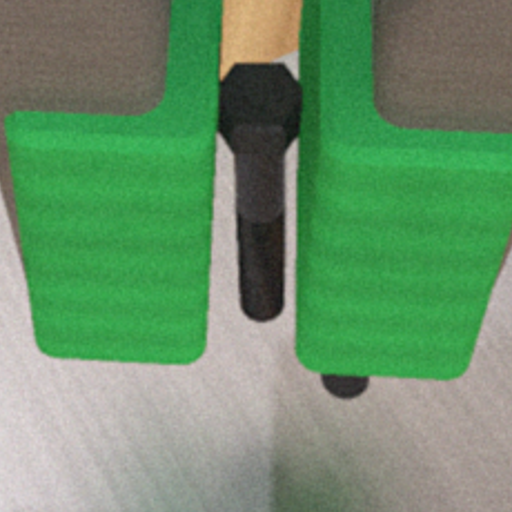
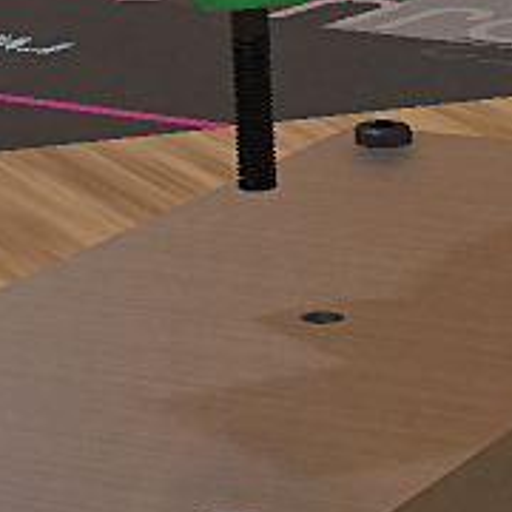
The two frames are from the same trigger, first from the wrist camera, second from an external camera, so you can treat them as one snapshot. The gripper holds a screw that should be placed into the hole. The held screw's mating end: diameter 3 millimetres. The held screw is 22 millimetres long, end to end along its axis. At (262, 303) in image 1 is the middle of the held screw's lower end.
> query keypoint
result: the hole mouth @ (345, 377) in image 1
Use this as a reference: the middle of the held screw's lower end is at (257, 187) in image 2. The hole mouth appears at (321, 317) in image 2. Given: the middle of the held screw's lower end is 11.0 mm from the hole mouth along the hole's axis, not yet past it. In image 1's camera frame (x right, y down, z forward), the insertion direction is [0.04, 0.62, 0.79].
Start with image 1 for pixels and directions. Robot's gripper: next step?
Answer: Move the screw 5.8 mm to the right and 1.2 mm further from the camera. Then guide it straight in.
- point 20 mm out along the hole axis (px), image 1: (366, 218)
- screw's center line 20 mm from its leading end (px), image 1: (259, 114)
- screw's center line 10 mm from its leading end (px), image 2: (251, 54)
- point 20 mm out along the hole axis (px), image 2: (317, 55)
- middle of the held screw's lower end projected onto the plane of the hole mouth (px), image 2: (260, 332)
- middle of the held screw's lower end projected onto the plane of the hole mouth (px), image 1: (258, 383)
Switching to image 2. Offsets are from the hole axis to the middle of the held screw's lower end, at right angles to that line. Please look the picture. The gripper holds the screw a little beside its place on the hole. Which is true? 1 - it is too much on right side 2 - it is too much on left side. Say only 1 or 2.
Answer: 2
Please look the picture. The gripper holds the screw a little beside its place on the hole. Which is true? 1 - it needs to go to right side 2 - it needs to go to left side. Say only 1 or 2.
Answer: 1
